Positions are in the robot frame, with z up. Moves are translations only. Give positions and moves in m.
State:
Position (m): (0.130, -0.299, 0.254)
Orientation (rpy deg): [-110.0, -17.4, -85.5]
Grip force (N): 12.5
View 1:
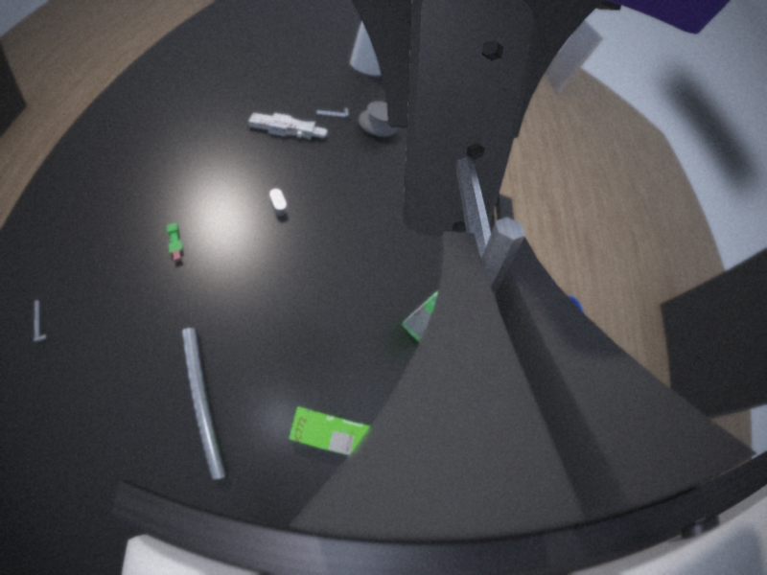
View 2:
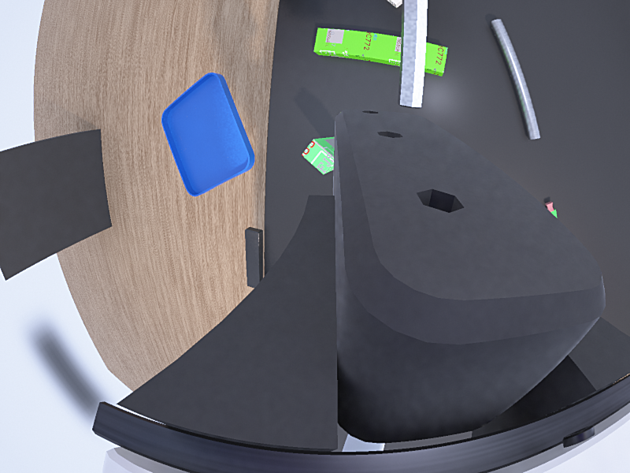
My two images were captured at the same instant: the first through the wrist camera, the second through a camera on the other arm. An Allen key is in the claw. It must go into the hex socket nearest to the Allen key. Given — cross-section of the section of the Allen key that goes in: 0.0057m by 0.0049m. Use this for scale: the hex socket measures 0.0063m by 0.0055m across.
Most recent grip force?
12.5 N
